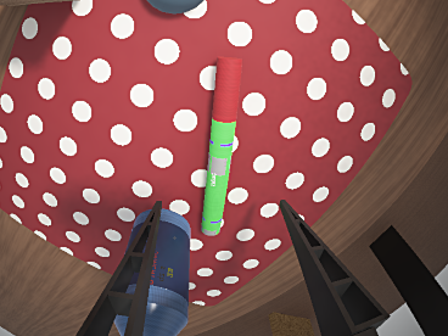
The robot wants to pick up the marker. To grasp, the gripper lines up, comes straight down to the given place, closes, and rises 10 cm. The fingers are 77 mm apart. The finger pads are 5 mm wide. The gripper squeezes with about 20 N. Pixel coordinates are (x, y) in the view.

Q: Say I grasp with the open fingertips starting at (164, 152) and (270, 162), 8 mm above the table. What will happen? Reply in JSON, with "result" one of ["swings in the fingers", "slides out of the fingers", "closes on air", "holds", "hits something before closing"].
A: {"result": "holds"}
